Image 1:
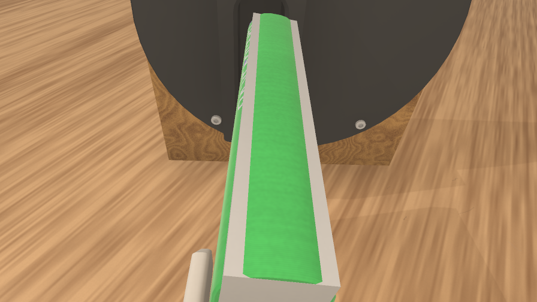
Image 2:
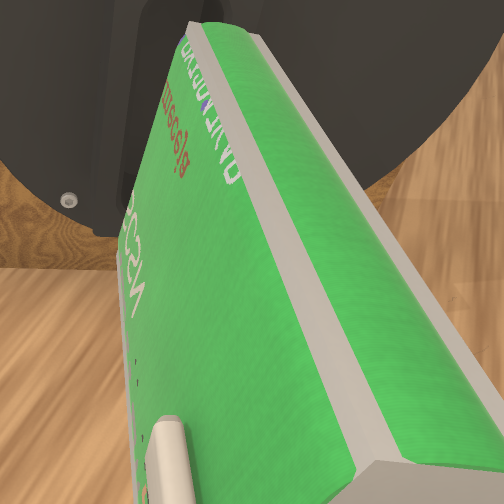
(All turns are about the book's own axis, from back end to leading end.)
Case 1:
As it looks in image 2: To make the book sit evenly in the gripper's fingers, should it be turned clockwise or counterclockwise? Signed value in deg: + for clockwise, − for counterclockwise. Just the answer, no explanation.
-7

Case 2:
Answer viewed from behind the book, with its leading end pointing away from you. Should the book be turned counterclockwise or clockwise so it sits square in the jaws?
Counterclockwise

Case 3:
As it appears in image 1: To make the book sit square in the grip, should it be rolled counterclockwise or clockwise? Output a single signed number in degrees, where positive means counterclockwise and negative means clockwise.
7
